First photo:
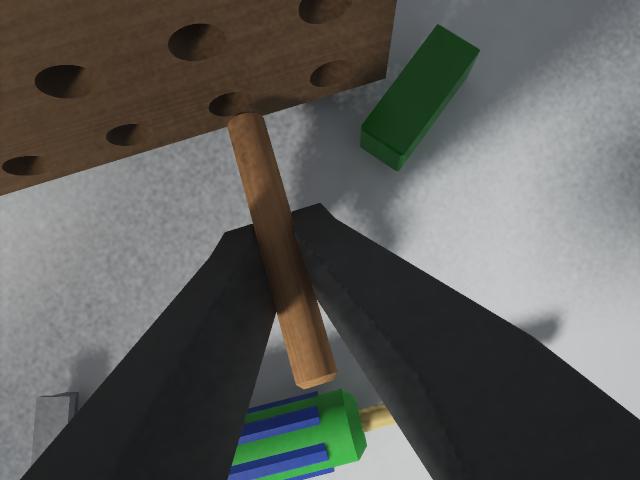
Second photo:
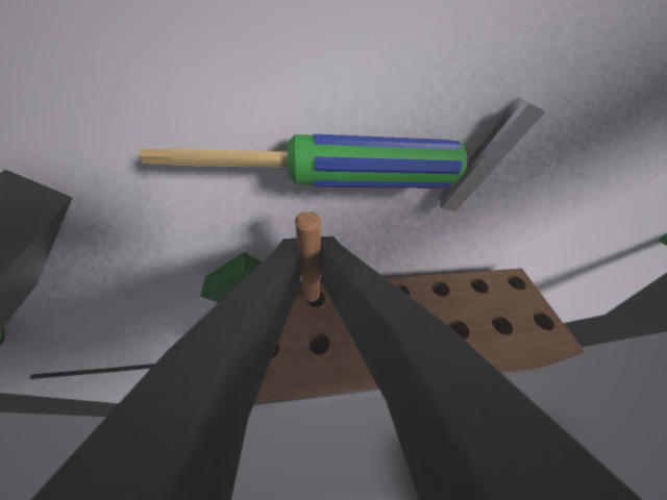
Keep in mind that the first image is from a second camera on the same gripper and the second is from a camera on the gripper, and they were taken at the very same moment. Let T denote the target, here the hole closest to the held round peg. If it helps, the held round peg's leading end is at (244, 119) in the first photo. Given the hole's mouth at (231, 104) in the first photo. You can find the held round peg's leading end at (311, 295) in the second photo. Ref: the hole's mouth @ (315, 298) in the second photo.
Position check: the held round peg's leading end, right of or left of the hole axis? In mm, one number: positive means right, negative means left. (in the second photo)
-3
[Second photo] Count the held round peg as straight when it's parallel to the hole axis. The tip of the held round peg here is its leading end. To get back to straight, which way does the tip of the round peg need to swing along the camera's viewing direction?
Toward the camera
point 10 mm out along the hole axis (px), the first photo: (240, 136)
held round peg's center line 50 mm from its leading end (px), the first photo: (292, 289)
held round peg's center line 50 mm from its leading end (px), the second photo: (309, 251)
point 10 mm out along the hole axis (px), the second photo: (315, 291)
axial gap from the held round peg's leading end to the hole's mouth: 5 mm
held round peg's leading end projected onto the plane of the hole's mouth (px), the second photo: (312, 298)
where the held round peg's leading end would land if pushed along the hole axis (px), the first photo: (239, 102)
